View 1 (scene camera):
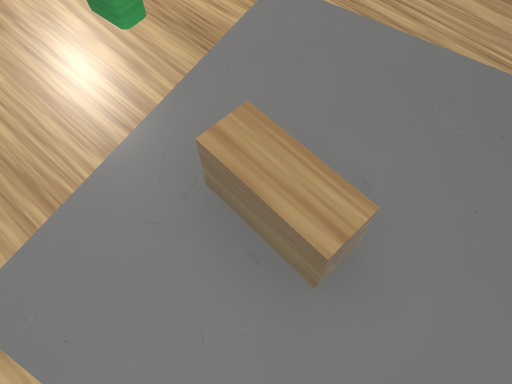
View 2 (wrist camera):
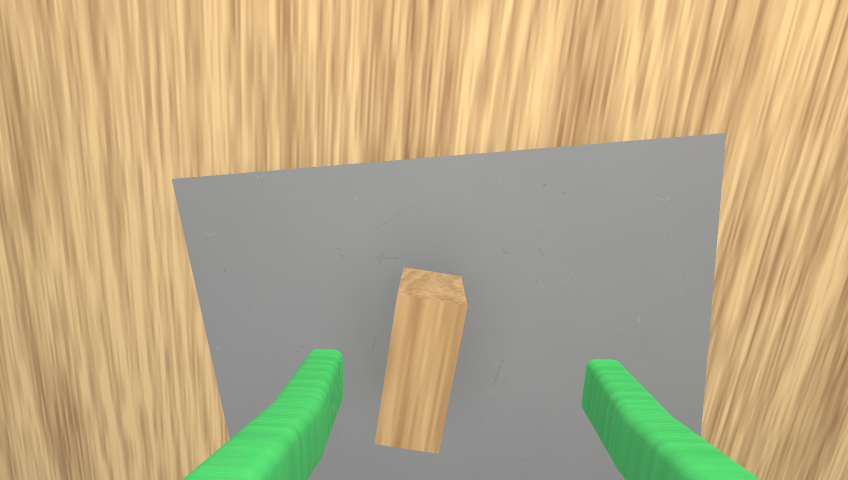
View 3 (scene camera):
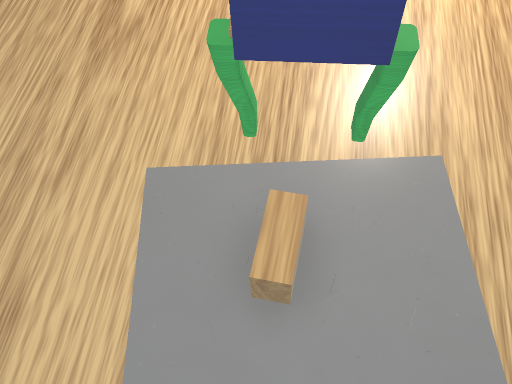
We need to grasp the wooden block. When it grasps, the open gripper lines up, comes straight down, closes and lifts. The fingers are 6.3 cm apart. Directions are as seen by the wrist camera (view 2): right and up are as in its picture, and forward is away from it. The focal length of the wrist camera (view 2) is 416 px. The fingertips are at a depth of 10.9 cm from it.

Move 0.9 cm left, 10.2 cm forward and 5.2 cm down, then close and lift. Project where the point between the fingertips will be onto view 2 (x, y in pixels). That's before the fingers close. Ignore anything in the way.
(425, 415)

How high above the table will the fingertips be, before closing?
2.3 cm

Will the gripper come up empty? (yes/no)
no

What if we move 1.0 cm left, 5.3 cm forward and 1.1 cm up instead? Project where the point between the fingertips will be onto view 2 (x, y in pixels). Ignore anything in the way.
(425, 306)

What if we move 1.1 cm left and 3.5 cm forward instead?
(422, 347)

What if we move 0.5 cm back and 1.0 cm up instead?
(465, 346)

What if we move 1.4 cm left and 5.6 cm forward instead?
(413, 333)

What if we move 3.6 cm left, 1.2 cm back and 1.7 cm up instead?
(313, 327)

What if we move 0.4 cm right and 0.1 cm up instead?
(476, 377)

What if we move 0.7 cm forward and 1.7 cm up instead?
(460, 311)

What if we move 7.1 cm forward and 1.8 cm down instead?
(447, 367)
